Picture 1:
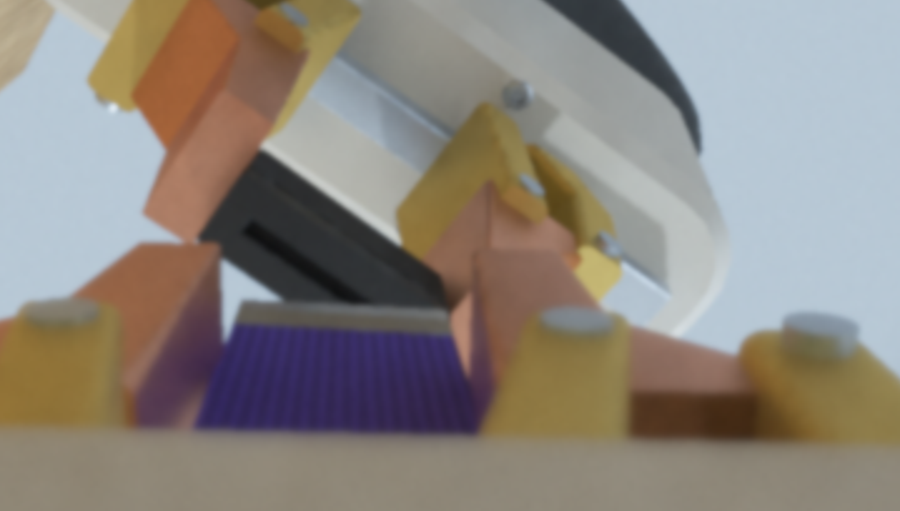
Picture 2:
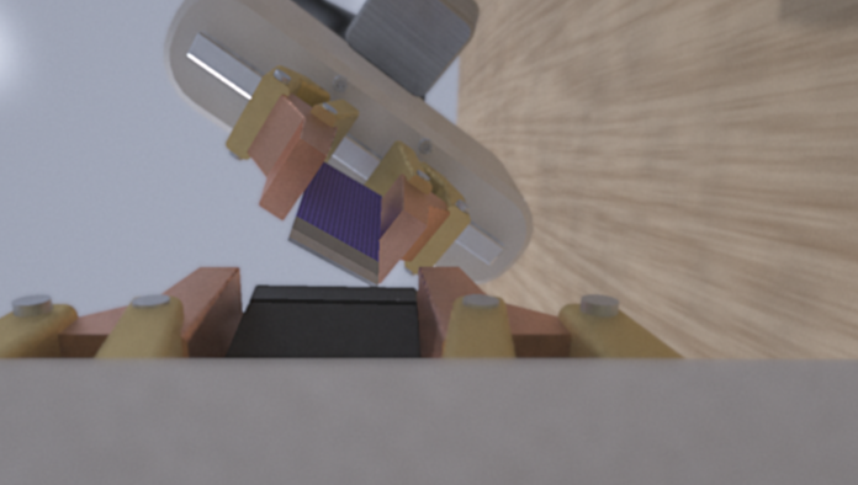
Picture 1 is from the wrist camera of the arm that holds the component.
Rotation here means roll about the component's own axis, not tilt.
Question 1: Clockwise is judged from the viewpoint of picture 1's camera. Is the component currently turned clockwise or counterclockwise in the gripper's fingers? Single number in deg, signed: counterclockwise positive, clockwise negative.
-3
